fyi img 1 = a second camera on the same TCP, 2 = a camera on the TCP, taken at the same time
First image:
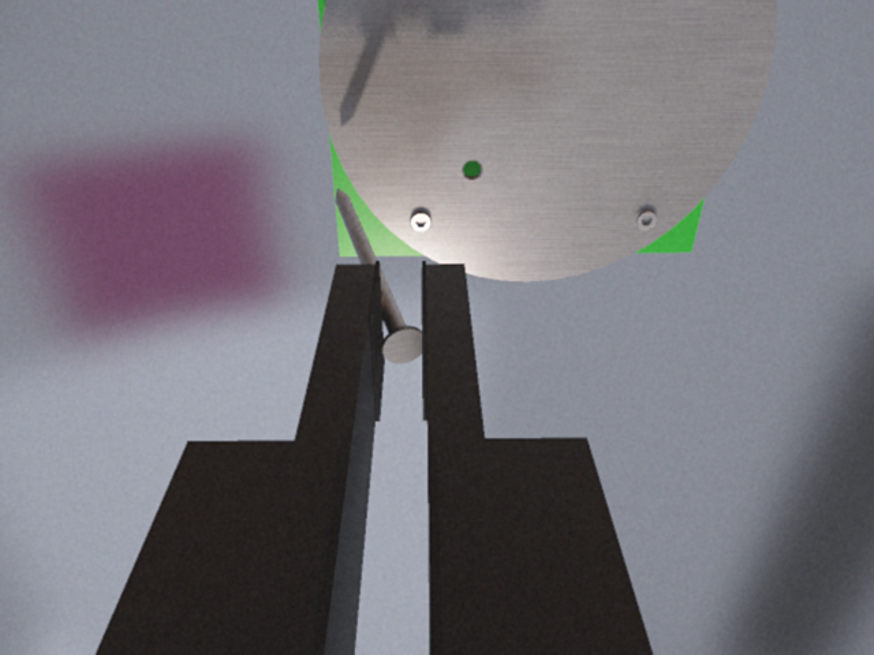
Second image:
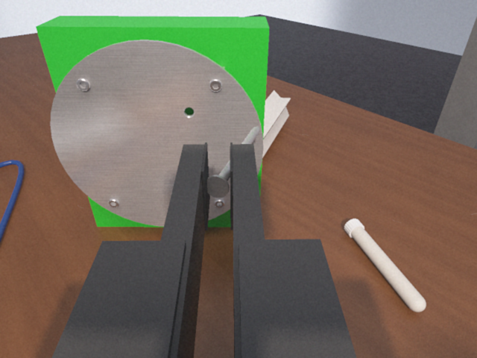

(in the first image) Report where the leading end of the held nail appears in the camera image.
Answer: (338, 189)

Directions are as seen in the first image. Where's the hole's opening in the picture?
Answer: (472, 169)

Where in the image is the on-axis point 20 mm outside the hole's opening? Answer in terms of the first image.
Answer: (479, 199)

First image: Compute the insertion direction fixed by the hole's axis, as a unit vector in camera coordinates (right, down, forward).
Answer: [-0.04, -0.54, 0.84]

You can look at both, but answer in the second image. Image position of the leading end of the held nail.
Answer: (258, 126)

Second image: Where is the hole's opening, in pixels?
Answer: (189, 112)

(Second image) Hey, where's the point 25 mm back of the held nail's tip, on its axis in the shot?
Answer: (244, 147)

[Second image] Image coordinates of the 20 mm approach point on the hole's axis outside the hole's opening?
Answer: (183, 131)

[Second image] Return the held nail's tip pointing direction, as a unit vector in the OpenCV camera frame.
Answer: [0.27, -0.45, 0.85]

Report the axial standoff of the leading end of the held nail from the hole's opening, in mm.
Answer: 14.2 mm

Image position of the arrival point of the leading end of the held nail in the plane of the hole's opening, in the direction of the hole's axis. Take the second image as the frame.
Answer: (257, 113)

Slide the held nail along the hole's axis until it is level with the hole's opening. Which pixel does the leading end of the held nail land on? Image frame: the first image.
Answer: (343, 168)

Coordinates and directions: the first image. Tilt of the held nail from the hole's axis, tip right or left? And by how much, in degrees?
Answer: Left, 16.1°

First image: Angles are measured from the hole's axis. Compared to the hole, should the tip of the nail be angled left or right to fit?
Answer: Right.

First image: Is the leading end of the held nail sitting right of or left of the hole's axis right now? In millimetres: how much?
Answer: Left, 32.8 mm

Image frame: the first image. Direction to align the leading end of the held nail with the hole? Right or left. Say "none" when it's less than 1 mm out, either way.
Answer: Right

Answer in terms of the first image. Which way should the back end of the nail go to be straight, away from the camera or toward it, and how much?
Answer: Toward the camera, 6.8 degrees.

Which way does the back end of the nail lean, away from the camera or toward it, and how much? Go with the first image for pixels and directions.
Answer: Away from the camera, 6.8 degrees.

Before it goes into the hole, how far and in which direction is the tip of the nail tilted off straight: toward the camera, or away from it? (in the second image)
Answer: 5.6° away from the camera

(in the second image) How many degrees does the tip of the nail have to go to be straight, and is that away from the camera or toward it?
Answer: 5.6°, toward the camera
